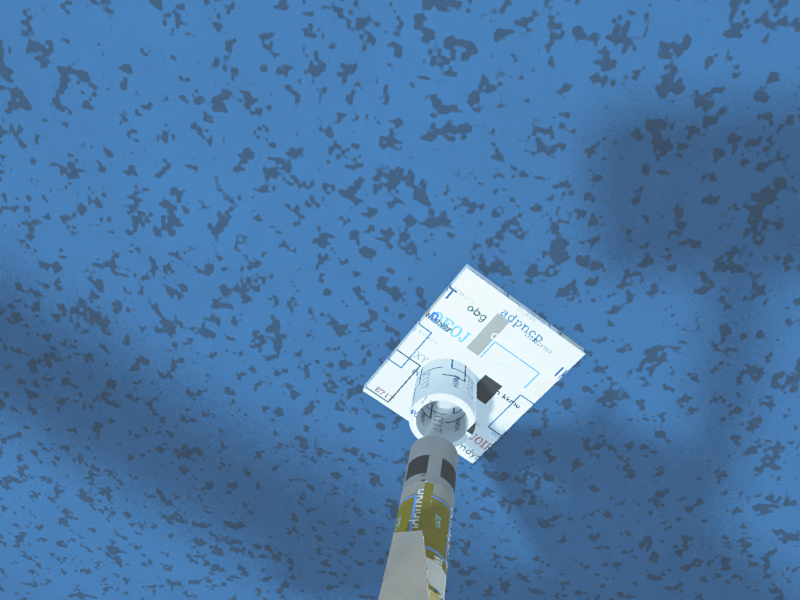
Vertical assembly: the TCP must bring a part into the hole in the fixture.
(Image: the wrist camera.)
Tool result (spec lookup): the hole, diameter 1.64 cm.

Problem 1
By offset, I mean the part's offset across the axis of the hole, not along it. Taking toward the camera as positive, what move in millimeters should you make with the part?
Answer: 4.0 mm
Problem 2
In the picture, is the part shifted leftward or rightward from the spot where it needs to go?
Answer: It's shifted leftward.
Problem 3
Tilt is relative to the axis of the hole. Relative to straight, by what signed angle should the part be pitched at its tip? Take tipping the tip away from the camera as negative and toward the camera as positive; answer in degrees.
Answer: -2°
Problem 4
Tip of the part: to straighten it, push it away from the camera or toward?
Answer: Away
